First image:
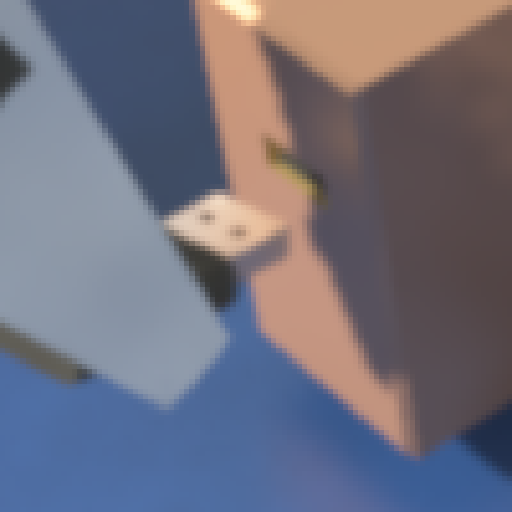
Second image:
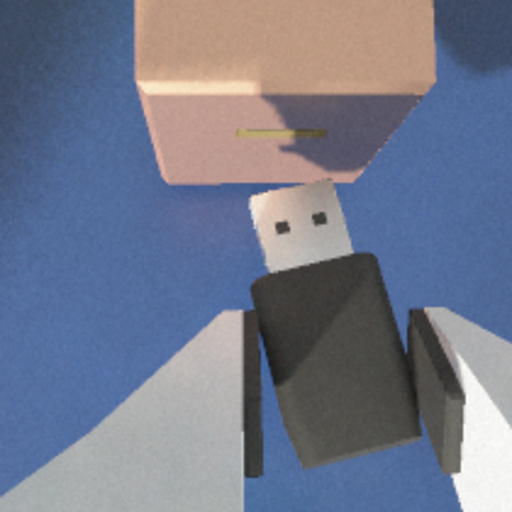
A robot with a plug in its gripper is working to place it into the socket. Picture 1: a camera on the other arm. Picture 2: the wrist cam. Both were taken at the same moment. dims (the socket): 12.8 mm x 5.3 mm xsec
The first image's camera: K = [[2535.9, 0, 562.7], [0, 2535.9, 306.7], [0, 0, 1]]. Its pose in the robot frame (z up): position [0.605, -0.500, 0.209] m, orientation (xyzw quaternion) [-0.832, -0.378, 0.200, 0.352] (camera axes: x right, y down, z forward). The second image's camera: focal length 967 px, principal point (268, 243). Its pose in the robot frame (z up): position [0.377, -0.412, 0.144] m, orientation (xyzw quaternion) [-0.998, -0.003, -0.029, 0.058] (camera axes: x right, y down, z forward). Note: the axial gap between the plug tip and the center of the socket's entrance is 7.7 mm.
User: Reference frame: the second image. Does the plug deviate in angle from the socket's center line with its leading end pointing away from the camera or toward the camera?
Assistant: away

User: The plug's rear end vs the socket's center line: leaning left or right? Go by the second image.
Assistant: right

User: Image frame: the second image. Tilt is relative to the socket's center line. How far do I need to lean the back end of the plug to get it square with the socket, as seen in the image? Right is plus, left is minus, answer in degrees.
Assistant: -13.3°

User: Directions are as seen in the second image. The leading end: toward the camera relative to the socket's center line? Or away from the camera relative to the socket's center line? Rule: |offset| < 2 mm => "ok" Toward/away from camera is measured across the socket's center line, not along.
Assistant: away

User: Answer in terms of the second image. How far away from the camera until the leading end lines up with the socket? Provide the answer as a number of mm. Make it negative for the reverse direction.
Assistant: -3.2

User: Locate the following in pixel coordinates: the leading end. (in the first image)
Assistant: (254, 224)

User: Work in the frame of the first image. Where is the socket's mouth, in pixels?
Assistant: (295, 171)

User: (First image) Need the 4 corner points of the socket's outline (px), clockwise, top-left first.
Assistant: (262, 132), (322, 178), (328, 211), (268, 164)

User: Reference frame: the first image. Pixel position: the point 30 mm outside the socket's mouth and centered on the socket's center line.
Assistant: (91, 285)

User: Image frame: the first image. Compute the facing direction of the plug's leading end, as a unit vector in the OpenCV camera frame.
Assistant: [0.60, -0.38, 0.70]

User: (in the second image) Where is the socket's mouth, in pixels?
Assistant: (280, 133)

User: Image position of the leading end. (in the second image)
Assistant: (290, 192)

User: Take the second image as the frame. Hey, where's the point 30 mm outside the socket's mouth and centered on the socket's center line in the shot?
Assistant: (284, 350)

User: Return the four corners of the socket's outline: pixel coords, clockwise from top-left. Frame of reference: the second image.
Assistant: (235, 129), (328, 129), (324, 138), (234, 138)

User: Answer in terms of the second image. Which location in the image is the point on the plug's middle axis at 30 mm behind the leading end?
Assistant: (347, 396)

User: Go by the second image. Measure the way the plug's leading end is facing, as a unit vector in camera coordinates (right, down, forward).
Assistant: [-0.24, -0.91, 0.33]

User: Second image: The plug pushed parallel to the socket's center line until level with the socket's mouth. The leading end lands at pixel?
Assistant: (289, 138)

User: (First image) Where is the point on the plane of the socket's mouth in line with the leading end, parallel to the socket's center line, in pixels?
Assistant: (305, 195)

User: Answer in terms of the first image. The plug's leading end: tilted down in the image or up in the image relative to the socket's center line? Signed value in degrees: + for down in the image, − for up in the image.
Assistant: +1.6

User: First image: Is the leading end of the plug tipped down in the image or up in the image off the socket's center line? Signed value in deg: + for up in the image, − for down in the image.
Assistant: -1.6
